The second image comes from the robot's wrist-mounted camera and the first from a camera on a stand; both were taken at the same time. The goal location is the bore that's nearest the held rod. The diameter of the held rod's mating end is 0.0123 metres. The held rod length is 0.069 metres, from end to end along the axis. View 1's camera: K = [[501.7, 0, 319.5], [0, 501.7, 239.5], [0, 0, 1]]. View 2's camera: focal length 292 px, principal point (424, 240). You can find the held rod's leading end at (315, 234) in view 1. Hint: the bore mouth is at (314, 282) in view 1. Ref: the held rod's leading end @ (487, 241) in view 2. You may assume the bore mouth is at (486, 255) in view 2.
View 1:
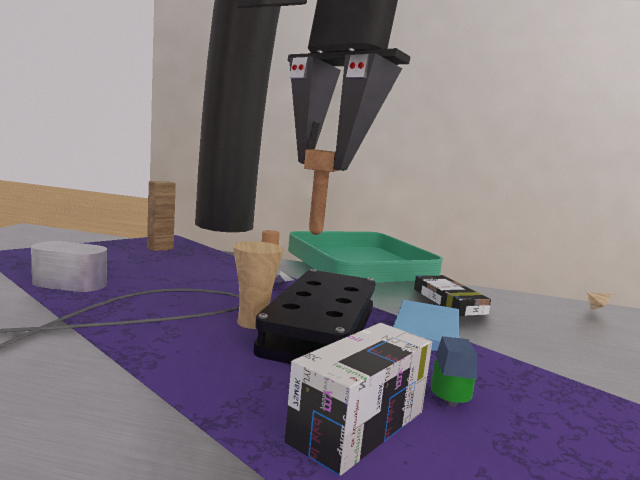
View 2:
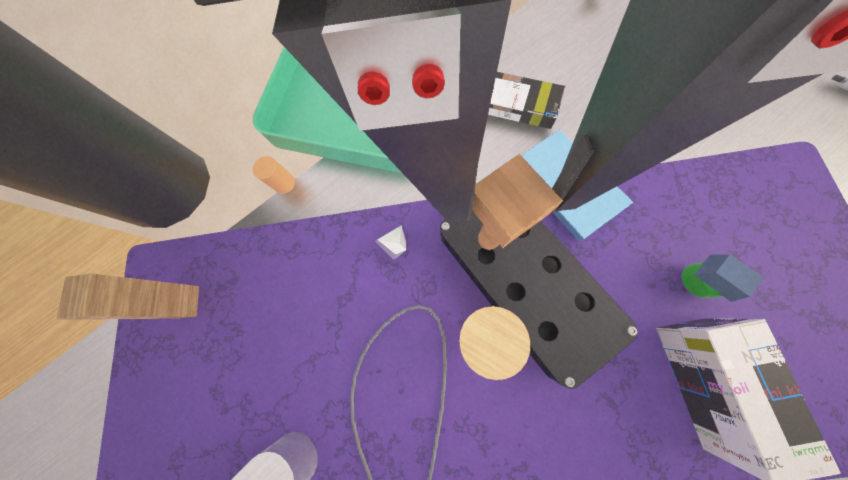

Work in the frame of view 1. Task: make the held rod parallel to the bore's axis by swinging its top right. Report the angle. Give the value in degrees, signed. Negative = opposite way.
0
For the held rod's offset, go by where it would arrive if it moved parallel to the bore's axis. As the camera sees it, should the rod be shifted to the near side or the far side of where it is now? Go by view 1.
the near side
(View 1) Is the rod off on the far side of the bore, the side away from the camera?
Yes
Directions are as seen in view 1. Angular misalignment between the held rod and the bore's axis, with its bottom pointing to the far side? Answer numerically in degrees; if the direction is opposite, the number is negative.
1
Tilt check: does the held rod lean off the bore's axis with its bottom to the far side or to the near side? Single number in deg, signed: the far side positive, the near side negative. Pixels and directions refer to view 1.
1
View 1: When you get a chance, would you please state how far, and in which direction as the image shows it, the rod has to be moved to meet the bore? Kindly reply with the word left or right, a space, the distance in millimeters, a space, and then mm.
right 2.6 mm
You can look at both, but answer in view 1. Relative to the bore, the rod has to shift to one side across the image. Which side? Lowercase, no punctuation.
right
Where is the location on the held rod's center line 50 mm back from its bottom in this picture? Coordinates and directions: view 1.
(321, 174)
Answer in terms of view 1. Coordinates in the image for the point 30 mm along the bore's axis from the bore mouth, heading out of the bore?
(317, 248)
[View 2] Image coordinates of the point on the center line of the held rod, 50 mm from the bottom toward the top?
(504, 211)
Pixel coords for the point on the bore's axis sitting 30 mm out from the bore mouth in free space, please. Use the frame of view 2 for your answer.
(492, 245)
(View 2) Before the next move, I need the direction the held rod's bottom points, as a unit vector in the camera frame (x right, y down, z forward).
[0.07, 0.25, 0.97]
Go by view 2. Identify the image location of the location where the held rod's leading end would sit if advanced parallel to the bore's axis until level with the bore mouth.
(480, 255)
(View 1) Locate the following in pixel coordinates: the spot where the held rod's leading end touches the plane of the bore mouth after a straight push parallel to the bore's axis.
(311, 281)
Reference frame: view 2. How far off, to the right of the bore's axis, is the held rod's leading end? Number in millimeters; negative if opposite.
-4.1
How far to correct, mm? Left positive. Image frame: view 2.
-4.1 mm
